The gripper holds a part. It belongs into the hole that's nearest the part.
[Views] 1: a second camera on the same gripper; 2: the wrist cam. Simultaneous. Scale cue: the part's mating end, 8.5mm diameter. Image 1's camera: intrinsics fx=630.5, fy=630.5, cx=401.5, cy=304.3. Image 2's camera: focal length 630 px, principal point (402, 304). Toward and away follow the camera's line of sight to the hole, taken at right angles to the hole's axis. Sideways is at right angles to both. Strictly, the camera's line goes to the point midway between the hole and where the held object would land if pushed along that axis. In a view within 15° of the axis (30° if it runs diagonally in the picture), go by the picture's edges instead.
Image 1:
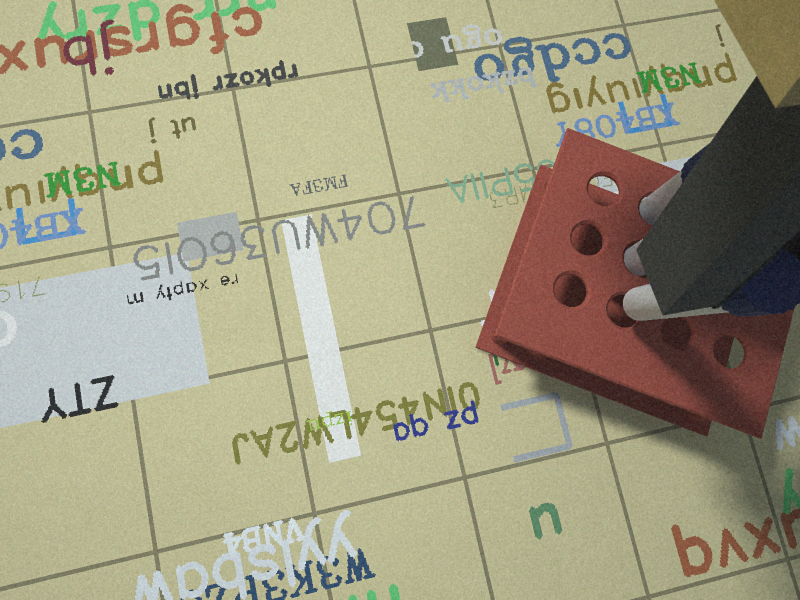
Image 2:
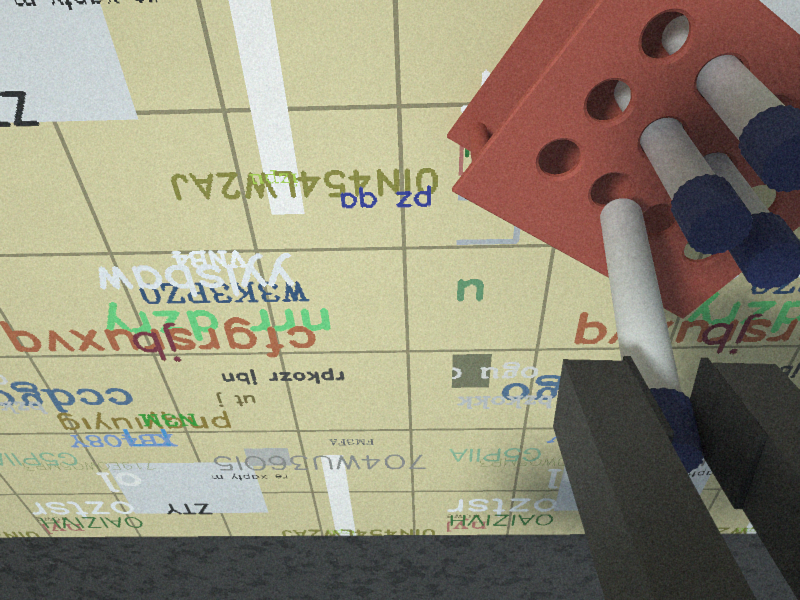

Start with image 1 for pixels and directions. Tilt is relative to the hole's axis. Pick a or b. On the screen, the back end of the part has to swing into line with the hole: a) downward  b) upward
b

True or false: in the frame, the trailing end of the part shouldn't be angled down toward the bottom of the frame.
True

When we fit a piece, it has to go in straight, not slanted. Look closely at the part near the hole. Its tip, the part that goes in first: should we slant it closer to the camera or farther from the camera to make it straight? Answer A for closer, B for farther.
A

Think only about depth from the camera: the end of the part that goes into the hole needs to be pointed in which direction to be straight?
Toward the camera
